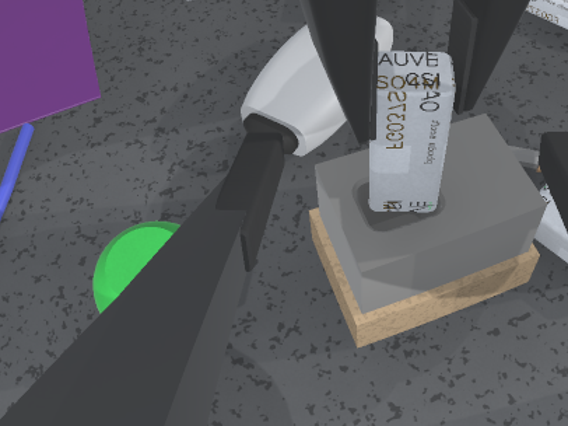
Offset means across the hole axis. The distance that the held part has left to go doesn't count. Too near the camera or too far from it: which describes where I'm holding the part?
Too near the camera.

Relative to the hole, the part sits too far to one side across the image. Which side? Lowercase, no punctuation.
right

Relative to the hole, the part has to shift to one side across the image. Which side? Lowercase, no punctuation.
left

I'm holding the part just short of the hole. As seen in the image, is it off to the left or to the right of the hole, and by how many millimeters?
To the right, 1.0 mm

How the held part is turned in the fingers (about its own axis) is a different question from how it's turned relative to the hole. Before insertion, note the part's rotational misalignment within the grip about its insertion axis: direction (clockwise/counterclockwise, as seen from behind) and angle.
Clockwise, 22°

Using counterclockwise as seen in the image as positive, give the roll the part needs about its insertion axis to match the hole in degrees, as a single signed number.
22
